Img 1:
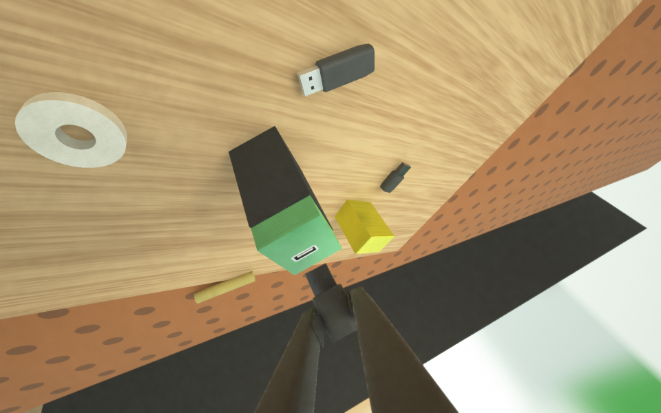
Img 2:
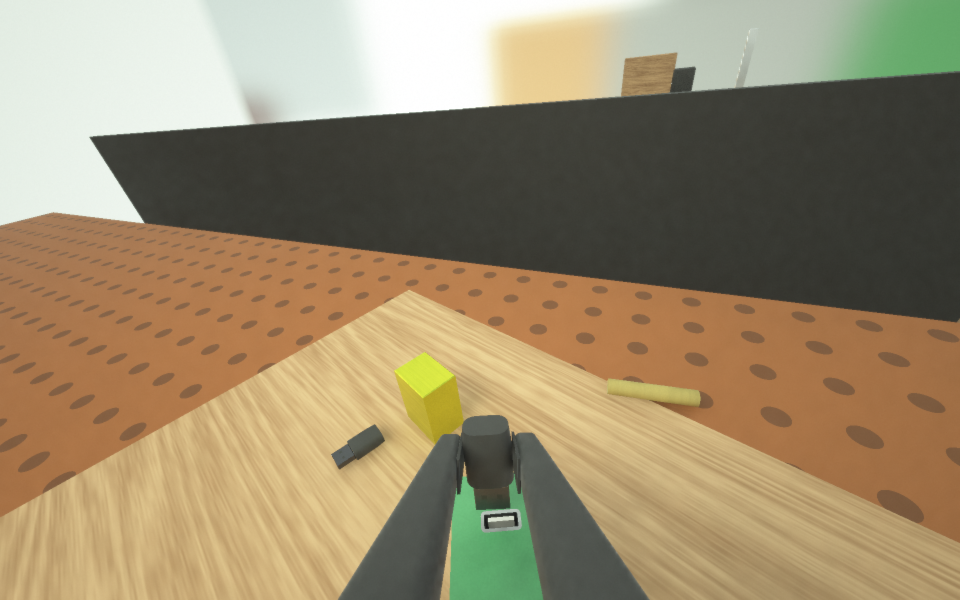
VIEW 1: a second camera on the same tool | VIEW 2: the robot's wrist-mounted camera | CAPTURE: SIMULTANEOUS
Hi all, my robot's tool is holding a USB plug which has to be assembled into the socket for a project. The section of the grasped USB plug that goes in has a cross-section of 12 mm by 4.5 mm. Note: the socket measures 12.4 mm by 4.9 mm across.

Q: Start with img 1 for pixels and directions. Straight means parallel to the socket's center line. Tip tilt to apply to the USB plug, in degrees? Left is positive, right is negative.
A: -2°

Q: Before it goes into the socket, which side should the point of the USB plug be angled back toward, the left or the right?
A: It should be angled back toward the right.

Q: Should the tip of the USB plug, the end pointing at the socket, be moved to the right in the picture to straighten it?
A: Yes

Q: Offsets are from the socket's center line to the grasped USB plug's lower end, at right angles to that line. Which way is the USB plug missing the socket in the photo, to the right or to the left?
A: It's missing it to the right.

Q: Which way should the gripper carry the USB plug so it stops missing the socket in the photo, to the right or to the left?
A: It should carry it to the left.

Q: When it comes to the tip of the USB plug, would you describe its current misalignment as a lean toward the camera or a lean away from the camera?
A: Toward

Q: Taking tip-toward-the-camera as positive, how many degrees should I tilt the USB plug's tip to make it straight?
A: -15 degrees

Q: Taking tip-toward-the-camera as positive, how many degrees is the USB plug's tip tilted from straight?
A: 15 degrees
